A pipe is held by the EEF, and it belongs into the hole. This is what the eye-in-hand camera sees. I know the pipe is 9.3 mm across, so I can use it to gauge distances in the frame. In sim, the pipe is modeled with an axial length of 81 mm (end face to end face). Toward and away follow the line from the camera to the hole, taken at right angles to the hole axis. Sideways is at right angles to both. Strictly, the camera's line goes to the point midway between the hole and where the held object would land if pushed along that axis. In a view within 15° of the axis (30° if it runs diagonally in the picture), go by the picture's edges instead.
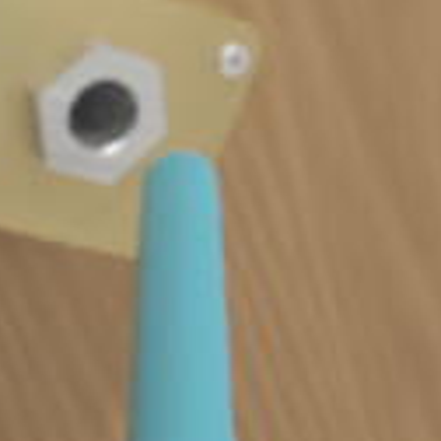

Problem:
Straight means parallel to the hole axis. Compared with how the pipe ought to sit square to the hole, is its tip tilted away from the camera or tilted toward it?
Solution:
Away from the camera
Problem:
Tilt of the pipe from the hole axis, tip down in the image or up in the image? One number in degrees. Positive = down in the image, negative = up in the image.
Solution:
-18
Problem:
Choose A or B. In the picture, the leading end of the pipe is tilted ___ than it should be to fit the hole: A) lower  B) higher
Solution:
B
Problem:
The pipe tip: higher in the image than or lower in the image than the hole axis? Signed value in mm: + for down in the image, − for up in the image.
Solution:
0.7
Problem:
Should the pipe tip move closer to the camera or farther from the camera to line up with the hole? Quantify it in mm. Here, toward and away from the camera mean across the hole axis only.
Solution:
0.6 mm closer
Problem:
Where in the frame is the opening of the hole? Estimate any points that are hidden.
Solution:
(103, 116)
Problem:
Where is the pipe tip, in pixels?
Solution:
(179, 185)
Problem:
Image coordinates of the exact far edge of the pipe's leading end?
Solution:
(203, 211)
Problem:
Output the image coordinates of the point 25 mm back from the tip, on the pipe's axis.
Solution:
(179, 280)
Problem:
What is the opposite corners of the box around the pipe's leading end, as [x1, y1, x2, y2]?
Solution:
[141, 151, 216, 219]
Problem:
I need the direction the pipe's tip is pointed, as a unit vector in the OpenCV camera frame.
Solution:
[0.00, -0.27, 0.96]
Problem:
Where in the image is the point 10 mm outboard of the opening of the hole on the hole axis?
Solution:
(135, 142)
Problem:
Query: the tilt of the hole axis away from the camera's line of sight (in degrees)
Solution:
32
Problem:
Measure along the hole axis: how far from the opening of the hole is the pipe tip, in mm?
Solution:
22.9 mm
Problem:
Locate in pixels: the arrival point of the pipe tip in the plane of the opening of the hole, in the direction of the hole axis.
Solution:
(103, 122)
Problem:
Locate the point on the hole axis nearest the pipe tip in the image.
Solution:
(179, 179)
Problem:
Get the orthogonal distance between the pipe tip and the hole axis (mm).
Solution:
0.9
